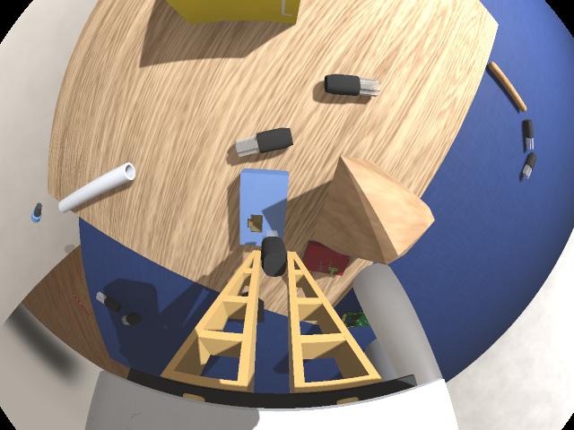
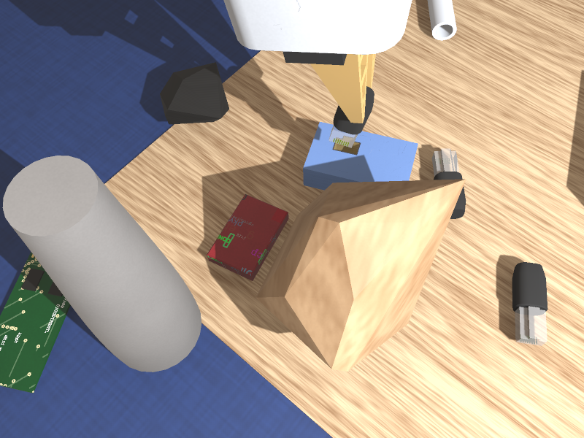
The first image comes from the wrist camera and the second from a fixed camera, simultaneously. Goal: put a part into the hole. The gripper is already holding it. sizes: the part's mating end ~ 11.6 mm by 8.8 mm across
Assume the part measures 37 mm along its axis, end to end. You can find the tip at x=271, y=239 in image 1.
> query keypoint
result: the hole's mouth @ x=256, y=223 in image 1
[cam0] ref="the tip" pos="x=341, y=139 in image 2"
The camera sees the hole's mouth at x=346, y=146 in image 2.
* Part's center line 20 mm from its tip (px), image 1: x=272, y=251
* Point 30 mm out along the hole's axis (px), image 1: x=251, y=245
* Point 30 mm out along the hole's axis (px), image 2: x=349, y=108
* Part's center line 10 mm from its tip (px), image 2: x=346, y=128
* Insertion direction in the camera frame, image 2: [0.03, 0.48, 0.88]
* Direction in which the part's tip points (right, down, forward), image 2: [-0.14, 0.37, 0.92]
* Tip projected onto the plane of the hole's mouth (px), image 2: x=339, y=162
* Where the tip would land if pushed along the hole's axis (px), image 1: x=272, y=225

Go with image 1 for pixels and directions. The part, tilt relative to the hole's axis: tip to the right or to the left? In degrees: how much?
2° left

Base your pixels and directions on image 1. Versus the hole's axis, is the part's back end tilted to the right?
Yes

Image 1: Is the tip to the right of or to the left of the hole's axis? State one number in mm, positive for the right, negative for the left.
11

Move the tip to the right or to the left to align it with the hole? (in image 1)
Left

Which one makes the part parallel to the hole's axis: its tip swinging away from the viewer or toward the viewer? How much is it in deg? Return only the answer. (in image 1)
12° toward

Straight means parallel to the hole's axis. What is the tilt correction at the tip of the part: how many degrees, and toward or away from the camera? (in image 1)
12° toward the camera

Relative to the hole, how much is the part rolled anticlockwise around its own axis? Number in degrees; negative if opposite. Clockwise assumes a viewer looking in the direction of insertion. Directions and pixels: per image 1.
2

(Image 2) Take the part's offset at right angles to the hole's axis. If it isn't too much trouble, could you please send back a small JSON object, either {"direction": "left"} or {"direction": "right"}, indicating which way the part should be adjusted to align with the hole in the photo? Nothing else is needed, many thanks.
{"direction": "right"}

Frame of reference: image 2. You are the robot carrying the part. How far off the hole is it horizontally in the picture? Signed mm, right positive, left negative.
-3 mm
